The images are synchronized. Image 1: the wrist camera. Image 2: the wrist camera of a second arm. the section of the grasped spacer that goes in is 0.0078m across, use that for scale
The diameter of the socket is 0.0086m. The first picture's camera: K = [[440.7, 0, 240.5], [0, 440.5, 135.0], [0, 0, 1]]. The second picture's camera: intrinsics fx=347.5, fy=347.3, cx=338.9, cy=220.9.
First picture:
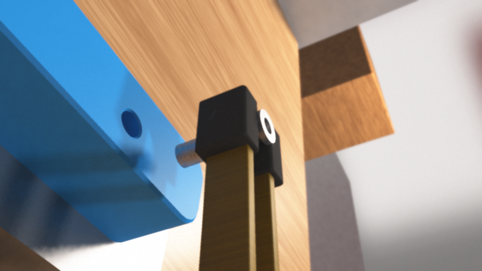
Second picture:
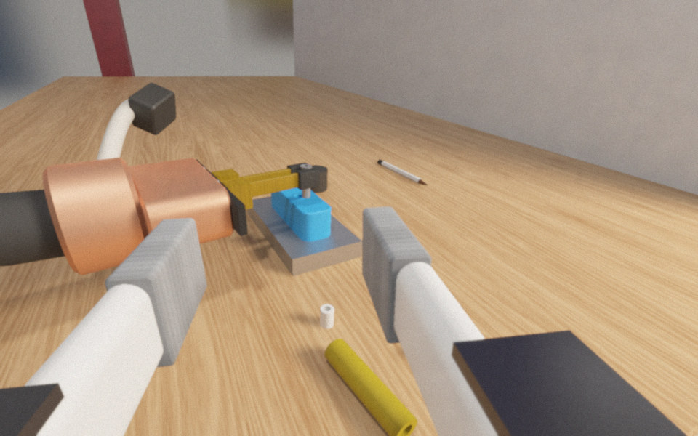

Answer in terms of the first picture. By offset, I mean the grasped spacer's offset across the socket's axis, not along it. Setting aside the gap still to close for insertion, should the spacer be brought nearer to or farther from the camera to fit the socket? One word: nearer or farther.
nearer
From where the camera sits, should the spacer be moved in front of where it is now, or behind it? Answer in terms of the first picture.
in front
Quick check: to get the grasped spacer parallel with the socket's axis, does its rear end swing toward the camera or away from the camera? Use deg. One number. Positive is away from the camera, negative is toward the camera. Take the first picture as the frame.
0
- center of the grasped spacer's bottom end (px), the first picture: (181, 156)
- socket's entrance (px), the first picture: (132, 123)
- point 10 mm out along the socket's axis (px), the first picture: (159, 112)
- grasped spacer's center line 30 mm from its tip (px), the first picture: (266, 126)
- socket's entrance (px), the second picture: (298, 195)
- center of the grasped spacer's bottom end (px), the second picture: (306, 196)
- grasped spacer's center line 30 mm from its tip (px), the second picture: (306, 166)
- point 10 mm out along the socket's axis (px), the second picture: (298, 186)
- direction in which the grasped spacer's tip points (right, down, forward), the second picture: [-0.04, 0.89, 0.46]
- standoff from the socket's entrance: 6.4 mm
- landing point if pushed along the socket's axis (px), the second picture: (306, 202)
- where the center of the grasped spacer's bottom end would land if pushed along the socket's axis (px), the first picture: (165, 162)
